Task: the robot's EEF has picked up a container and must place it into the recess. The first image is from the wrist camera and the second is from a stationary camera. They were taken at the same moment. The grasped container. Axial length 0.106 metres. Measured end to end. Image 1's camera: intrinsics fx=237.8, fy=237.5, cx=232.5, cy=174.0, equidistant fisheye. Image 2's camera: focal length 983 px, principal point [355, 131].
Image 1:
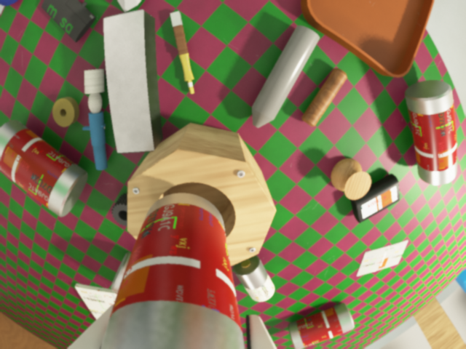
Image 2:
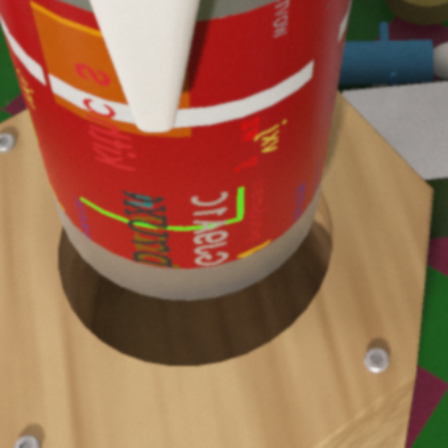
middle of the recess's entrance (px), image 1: [194, 218]
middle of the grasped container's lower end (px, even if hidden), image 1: [184, 227]
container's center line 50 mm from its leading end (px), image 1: [178, 281]
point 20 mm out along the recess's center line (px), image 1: [192, 236]
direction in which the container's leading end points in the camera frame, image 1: [-0.12, -0.34, 0.93]
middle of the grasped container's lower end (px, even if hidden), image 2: [191, 184]
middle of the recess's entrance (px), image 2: [196, 237]
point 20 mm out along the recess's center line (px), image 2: [184, 185]
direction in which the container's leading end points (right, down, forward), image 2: [-0.11, 0.54, 0.83]
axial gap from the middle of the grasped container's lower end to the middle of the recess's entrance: 10.8 mm
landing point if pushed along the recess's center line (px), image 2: [197, 211]
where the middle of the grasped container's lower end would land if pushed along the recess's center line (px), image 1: [185, 218]
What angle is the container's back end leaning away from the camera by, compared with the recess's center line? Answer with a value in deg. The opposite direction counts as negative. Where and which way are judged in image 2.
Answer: -4.4
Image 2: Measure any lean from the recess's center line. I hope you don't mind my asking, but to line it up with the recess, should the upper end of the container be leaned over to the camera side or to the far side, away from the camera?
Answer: Far side
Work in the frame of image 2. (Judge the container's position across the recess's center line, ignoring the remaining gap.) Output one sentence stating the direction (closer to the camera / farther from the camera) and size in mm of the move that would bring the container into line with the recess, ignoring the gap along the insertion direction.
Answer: Move it 6.2 mm closer to the camera.
